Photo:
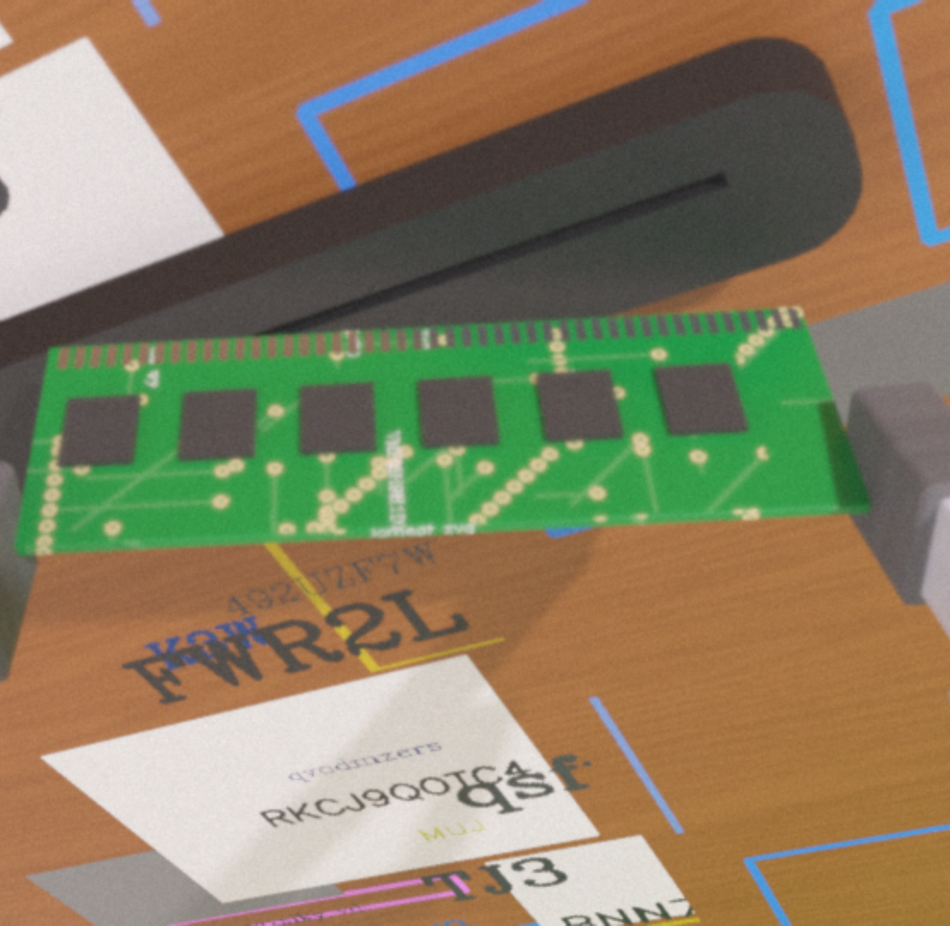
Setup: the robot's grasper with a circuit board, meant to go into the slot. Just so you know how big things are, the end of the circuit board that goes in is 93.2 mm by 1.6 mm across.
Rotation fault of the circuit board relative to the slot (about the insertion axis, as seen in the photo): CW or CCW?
CW
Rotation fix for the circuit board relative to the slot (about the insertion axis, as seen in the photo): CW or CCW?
CCW
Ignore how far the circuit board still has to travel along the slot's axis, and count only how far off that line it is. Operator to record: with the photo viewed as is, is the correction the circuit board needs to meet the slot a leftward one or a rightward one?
Leftward
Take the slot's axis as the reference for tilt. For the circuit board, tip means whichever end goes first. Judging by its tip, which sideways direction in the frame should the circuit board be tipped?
Right
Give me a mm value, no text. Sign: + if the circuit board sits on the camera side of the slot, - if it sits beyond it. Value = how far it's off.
1.9
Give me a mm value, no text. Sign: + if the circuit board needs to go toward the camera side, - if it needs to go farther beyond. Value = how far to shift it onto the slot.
-1.9
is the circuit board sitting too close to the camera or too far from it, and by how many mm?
too close to the camera, 1.9 mm
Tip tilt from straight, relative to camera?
2.1° toward the camera.
